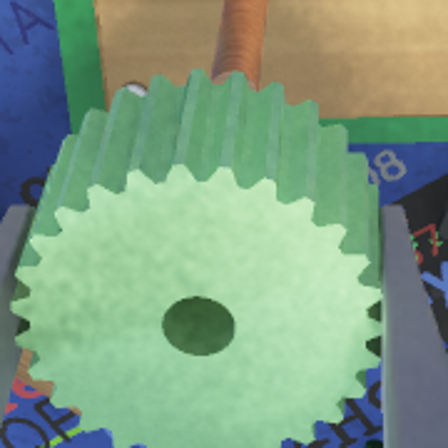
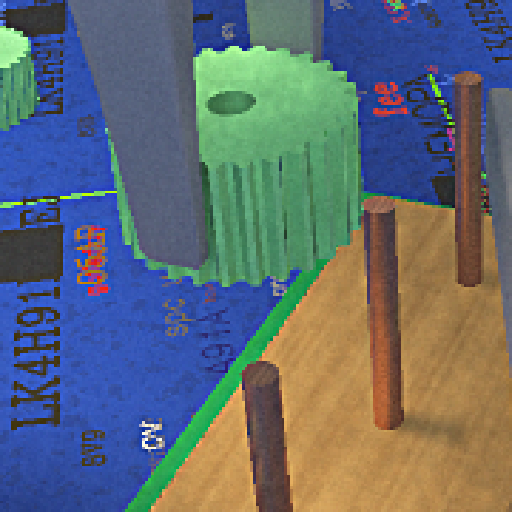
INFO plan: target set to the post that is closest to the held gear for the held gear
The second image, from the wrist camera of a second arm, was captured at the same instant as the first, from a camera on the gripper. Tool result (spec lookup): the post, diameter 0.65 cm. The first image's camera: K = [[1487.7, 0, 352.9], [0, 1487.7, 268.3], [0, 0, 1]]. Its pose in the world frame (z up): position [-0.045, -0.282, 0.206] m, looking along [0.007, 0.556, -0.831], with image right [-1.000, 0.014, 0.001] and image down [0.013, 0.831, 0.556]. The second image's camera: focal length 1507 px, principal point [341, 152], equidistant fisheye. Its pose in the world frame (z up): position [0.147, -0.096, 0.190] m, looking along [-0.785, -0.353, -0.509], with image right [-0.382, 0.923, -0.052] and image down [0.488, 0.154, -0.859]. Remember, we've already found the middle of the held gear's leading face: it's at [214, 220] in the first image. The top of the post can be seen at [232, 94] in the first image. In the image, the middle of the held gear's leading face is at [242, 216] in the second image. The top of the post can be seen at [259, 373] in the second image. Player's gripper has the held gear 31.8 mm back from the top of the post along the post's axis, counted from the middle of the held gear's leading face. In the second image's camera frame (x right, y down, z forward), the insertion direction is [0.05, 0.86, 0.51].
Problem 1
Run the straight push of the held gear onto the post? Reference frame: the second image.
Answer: Yes. It's lined up and straight, so slide it straight on.
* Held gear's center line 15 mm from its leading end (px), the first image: [203, 295]
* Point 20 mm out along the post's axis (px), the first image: [222, 170]
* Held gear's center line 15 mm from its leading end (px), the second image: [234, 134]
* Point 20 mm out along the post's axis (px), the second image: [249, 277]
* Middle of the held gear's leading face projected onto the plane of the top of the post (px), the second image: [259, 373]
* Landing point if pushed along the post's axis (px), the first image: [232, 92]
